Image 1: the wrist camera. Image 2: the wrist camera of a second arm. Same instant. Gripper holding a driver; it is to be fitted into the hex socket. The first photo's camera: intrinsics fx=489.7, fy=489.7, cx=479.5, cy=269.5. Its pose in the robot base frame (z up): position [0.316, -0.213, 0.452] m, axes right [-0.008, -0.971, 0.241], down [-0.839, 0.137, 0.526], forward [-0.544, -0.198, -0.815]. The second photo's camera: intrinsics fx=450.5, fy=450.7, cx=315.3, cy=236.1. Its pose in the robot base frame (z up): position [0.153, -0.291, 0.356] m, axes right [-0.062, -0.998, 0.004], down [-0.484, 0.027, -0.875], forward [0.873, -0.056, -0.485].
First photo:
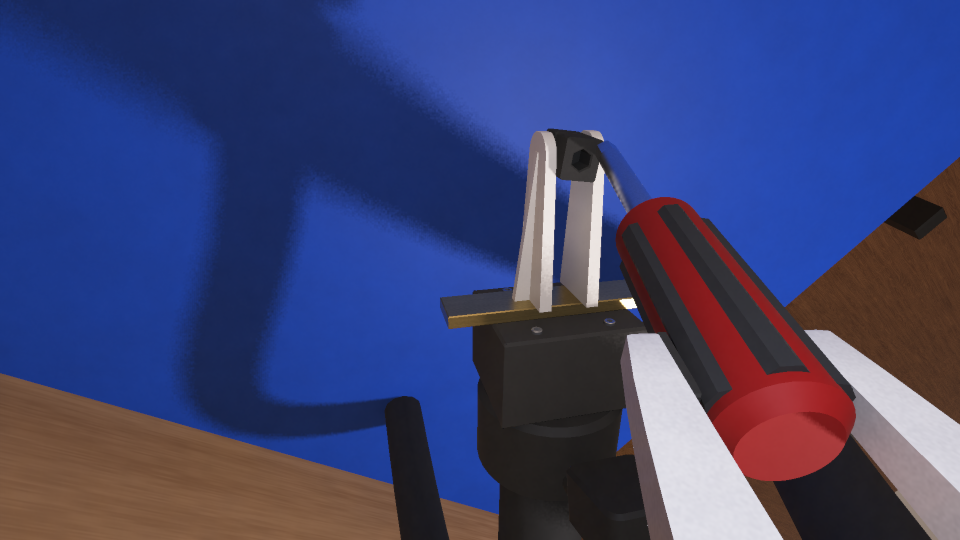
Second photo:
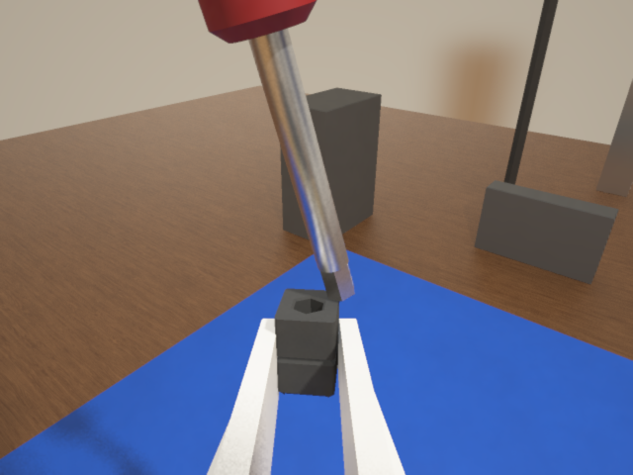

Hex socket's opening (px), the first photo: (581, 160)
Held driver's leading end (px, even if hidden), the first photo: (605, 150)
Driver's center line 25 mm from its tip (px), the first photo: (619, 173)
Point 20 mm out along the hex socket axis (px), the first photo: (605, 171)
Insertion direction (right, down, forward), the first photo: [-0.24, -0.40, 0.88]
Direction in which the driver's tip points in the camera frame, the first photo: [0.01, -0.54, 0.84]
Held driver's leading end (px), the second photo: (341, 293)
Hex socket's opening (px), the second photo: (308, 304)
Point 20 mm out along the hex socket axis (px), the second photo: (307, 232)
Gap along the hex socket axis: 1.1 mm
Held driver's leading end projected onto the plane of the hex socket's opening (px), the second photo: (341, 297)
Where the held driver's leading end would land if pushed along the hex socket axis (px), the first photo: (603, 149)
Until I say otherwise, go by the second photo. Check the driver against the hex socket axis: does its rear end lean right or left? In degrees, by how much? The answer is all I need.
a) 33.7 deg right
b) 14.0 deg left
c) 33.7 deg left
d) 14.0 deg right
b
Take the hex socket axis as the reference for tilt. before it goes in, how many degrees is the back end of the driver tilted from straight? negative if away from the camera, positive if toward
+8.8°
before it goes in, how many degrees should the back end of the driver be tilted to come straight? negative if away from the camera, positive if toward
-8.8°
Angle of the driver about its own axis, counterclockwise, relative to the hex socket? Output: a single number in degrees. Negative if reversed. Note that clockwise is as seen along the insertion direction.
6.4
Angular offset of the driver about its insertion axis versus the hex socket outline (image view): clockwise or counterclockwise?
counterclockwise
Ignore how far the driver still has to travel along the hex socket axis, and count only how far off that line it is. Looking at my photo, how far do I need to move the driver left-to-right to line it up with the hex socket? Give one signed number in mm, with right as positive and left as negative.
-8.8 mm
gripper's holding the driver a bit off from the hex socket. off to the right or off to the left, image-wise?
to the right
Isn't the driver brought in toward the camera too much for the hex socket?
No
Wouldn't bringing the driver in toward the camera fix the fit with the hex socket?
Yes
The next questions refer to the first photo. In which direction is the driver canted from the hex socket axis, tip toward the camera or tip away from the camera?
Away
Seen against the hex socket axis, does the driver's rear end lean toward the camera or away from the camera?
Toward
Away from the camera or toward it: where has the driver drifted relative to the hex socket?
Away from it
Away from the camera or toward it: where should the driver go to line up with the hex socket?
Toward it
